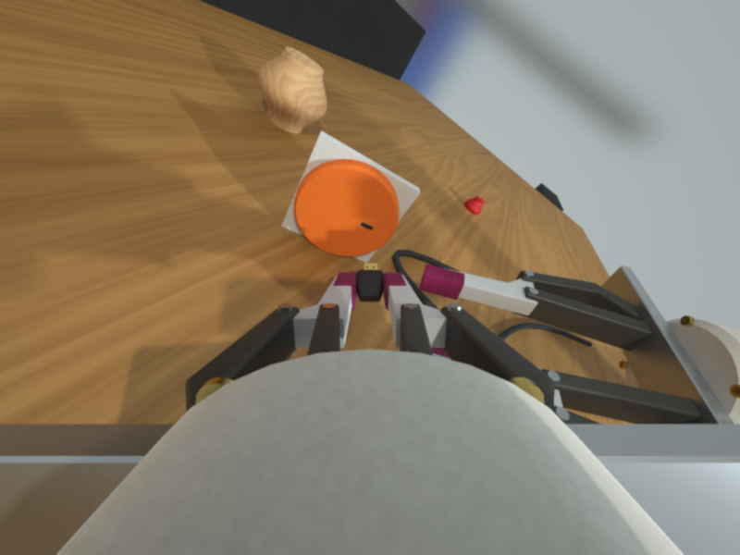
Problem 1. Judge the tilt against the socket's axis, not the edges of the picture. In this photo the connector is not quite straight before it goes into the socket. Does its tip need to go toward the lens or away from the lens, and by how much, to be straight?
Away from the lens, 6°
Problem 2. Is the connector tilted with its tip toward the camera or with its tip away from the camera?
It's tilted 6° with its tip toward the camera.
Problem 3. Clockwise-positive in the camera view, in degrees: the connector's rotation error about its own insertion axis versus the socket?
-30°
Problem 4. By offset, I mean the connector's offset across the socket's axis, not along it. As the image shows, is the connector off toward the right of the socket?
Yes
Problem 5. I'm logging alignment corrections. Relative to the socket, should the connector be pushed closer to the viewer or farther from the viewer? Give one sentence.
It should be pushed closer to the viewer.
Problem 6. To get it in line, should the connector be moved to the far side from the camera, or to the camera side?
To the camera side, 2 mm.
